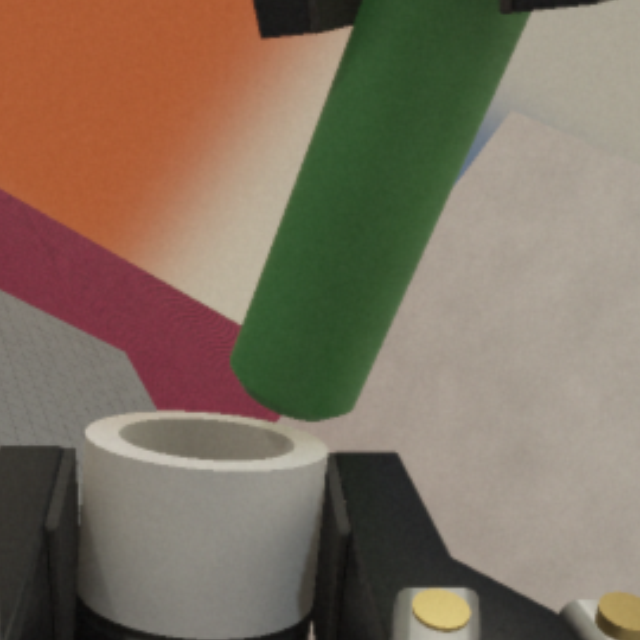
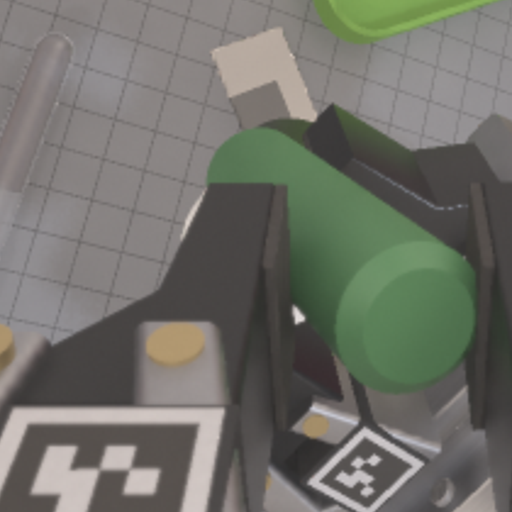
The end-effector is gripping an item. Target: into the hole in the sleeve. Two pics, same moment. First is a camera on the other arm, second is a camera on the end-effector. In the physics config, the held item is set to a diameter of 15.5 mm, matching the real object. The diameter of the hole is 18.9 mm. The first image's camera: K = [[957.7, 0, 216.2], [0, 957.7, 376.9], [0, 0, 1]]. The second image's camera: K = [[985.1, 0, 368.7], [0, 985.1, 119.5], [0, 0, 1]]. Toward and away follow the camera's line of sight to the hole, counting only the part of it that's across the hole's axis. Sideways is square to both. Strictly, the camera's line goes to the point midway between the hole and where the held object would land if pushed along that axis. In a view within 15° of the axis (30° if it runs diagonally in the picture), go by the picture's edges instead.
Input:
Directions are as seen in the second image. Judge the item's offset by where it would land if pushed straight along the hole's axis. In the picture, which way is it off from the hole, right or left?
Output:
left
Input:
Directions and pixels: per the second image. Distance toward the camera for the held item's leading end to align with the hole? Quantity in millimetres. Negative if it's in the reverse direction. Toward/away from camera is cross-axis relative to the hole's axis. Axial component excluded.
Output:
-11.6
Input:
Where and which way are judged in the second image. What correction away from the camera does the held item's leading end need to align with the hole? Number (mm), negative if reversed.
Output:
11.6
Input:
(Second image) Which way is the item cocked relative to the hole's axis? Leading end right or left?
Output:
left
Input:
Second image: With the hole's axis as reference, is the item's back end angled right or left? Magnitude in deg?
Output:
right, 20.3°
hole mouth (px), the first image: [207, 437]
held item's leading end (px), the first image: [287, 394]
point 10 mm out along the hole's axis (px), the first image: [214, 345]
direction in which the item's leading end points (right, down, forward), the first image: [-0.31, 0.85, 0.43]
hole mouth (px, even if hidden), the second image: [263, 251]
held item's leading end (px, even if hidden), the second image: [254, 175]
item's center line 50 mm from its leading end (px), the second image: [377, 287]
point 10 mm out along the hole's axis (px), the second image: [255, 271]
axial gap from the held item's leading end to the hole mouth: 3.7 mm
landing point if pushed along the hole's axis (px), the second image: [257, 170]
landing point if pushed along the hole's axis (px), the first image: [284, 425]
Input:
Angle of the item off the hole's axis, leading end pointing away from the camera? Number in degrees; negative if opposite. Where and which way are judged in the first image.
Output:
16.2
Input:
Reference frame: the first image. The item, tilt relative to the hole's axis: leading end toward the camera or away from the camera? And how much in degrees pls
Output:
away, 16.2°
